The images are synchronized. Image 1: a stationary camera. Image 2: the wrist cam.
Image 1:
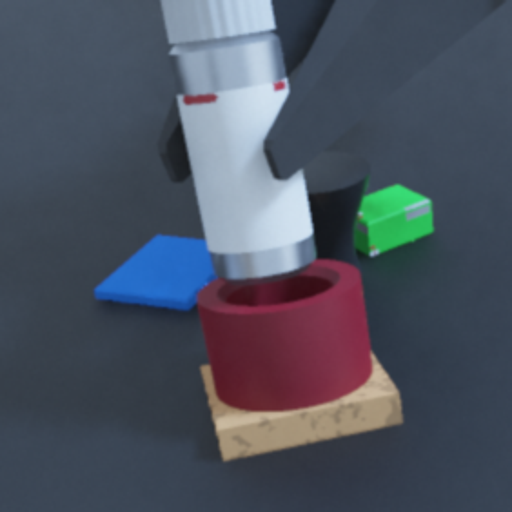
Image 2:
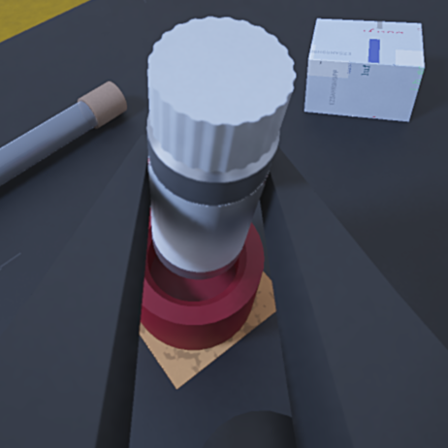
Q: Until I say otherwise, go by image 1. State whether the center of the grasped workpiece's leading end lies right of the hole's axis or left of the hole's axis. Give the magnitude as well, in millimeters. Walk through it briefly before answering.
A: Leading end at (266, 273), hole at (278, 284)
Gap along the axis ≈ 3.5 mm
Pushed straight in, it lands at (269, 288)
Its miss has a component of 9.8 px left
Scale that way ≈ 4.56 px/mm
Offset = 9.8 / 4.56 = 2.1 mm
Final answer: 2.1 mm left
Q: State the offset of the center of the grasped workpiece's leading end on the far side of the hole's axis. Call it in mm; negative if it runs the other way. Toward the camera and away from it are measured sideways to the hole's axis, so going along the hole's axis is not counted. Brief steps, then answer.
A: Image 1: leading end at (266, 273), hole at (278, 284)
Image 2: leading end at (197, 239), hole at (193, 253)
Let g be the gap along the axis, d the offset away from image 1's camera, and s the offset to the right in image 1
s ≈ -2.2 mm
In image 1 it looks 2.9 mm out along the axis: 0.96 g + 0.29 d = 2.9
In image 2 it looks 3.6 mm out along the axis: 0.42 g - 0.78 d - 0.47 s = 3.6
Solving: g = 3.5 mm, d = -1.4 mm
Final answer: -1.4
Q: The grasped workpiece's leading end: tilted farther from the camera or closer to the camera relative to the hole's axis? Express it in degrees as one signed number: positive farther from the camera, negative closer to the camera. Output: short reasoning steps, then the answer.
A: If it were straight, the grasped workpiece would be seen about 74° from end-on
It's seen about 77° from end-on
Its tail end leans 77 - 74 = 3° farther from the camera, so its leading end points closer to the camera
Final answer: -3
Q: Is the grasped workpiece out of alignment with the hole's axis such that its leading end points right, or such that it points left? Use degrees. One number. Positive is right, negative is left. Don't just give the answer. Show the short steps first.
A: Leading end at (266, 273)
50 mm back along its center line: (221, 33)
If it were straight, that would be at (225, 33)
The difference has a component of 3.4 px left
At about 5.0 px/mm, that's 3.4 / 5.0 = 0.7 mm
Its tail end leans asin(0.7 / 50) = 1° that way, so its leading end points right
Final answer: 1
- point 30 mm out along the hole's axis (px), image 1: (255, 148)
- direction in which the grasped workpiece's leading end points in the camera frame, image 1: [0.13, 0.92, 0.37]
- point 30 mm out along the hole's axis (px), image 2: (193, 190)
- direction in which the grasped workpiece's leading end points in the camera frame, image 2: [-0.05, 0.54, 0.84]
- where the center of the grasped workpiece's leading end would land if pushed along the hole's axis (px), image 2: (197, 245)
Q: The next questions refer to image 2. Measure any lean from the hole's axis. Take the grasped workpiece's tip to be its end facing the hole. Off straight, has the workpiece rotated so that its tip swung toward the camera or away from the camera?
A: Away from the camera
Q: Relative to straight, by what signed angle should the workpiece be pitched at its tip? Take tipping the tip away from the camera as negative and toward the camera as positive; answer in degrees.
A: +3°
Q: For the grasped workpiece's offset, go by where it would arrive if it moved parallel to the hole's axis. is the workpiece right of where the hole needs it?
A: yes
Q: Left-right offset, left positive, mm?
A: -1.1 mm
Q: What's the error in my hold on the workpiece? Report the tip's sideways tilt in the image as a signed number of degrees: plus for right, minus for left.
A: -3°
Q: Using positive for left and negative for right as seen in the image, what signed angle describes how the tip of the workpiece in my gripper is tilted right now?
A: 3°
